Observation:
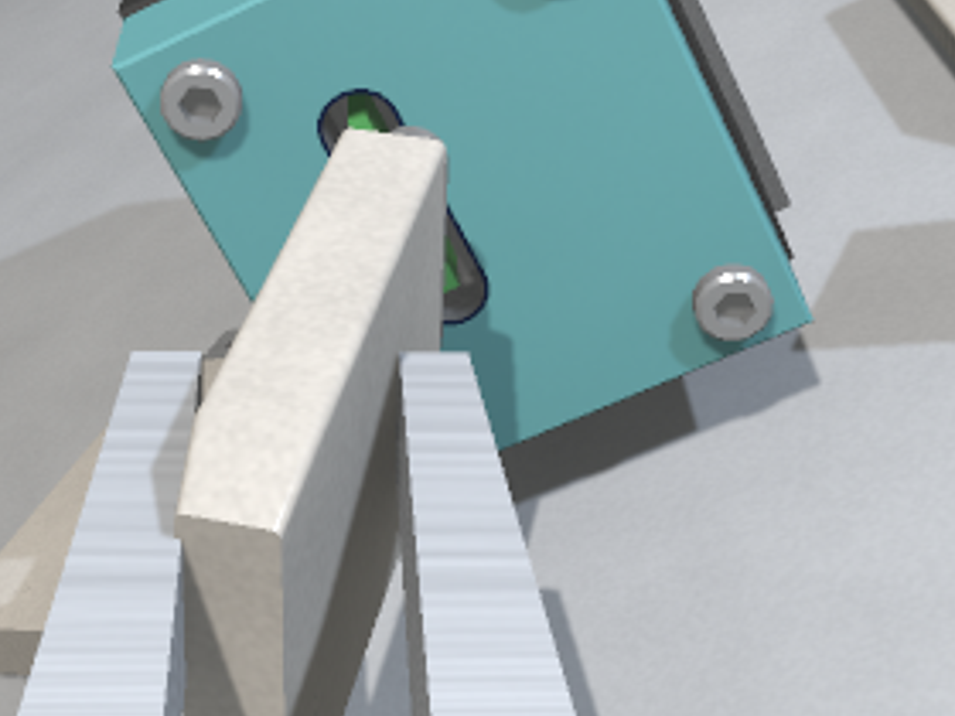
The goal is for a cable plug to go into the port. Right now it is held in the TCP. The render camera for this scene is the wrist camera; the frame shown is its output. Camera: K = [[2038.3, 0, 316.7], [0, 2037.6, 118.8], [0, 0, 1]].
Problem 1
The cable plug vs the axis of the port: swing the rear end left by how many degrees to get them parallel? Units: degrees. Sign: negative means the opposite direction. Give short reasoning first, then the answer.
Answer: Tip at [412, 246]
30 mm back along its center line: [313, 482]
If it were straight, that would be at [424, 456]
The difference has a component of 114.0 px left
At about 14.92 px/mm, that's 114.0 / 14.92 = 7.6 mm
Its rear end leans asin(7.6 / 30) = 15° that way, so its tip points right
So: -15
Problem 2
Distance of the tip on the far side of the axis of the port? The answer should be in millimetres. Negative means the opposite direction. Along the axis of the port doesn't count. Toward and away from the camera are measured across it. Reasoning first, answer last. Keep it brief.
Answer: Tip at [412, 246], port at [404, 210]
Gap along the axis ≈ 8.5 mm
Pushed straight in, it lands at [409, 199]
Its miss has a component of 10.9 px towards the camera
Scale that way ≈ 10.68 px/mm
Offset = 10.9 / 10.68 = 1.0 mm
So: -1.0
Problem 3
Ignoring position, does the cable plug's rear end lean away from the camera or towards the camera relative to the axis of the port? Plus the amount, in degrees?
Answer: 5° away
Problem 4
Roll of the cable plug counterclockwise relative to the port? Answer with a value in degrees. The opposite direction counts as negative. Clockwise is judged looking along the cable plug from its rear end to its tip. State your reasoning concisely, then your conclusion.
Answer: Across its tip, its midline runs from [379, 241] to [446, 251]
Matched to the port, that would run from [383, 255] to [442, 237]
So it's rolled about 28° clockwise
So: -28
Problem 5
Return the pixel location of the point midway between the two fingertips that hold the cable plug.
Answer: [299, 403]
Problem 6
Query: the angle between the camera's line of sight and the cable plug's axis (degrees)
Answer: 35
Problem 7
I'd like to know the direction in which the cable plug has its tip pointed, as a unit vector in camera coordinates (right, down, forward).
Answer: [0.26, -0.48, 0.84]
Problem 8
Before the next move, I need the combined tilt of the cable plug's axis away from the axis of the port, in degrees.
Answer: 15
